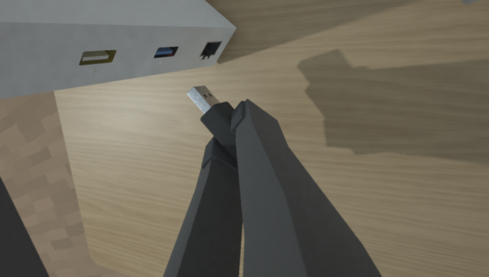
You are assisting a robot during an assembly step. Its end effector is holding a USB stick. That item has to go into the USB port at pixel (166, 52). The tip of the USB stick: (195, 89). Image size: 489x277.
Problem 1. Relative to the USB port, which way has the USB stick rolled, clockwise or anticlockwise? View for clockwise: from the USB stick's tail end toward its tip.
clockwise
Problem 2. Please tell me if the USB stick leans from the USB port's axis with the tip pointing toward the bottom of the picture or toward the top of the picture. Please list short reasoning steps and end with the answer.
Tip at (195, 89)
20 mm back along its center line: (225, 123)
If it were straight, that would be at (228, 119)
The difference has a component of 4.7 px toward the bottom of the picture
At about 2.33 px/mm, that's 4.7 / 2.33 = 2.0 mm
Its tail end leans asin(2.0 / 20) = 6° that way, so its tip points toward the top of the picture
Answer: up
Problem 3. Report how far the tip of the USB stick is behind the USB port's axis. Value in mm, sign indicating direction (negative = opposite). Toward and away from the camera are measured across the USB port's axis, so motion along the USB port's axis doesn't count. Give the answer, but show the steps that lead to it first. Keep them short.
Tip at (195, 89), USB port at (166, 52)
Gap along the axis ≈ 13.4 mm
Pushed straight in, it lands at (174, 69)
Its miss has a component of 17.8 px away from the viewer
Scale that way ≈ 1.16 px/mm
Offset = 17.8 / 1.16 = 15.3 mm
Answer: 15.3
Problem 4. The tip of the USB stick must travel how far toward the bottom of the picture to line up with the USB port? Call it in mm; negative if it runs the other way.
-2.9
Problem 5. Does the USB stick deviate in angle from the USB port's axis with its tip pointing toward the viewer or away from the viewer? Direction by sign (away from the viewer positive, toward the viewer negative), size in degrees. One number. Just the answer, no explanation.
-6
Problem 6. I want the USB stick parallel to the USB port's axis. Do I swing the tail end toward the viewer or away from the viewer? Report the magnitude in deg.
toward, 6°
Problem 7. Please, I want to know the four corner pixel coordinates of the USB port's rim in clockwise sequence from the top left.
(158, 47), (179, 46), (173, 56), (153, 58)
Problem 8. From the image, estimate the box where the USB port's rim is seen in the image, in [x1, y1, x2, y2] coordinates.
[153, 46, 179, 58]
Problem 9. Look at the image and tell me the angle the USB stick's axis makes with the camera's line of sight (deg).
75°
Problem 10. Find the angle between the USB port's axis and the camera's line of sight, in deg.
61°
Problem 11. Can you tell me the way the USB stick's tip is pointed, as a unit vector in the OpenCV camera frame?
[-0.66, -0.75, 0.06]
